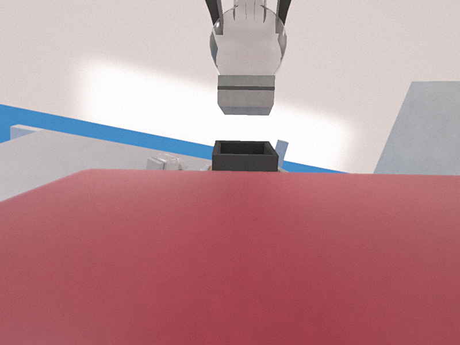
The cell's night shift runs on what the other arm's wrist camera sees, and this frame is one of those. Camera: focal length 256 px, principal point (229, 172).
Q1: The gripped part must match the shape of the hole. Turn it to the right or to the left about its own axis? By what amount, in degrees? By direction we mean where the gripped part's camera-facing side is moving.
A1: 6° right

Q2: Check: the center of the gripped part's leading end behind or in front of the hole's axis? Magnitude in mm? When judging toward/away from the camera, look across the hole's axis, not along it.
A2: Hard to tell from this view: probably between 8.0 mm in front and 3.0 mm behind. A closer look or another angle would help.

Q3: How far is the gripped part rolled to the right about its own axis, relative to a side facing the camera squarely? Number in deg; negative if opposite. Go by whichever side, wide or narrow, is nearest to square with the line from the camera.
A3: -2

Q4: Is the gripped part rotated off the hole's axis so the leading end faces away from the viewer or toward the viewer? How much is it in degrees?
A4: 16° toward

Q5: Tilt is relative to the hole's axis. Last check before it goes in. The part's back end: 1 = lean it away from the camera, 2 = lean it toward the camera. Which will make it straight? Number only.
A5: 2

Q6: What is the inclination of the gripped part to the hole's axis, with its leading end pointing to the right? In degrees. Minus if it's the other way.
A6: 0
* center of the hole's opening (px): (243, 147)
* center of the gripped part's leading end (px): (245, 111)
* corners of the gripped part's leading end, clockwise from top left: (218, 106), (272, 107), (268, 115), (224, 114)
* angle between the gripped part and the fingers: 77°
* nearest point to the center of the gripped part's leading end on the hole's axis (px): (245, 110)
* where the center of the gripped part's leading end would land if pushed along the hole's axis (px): (244, 149)
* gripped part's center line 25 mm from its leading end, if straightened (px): (247, 63)
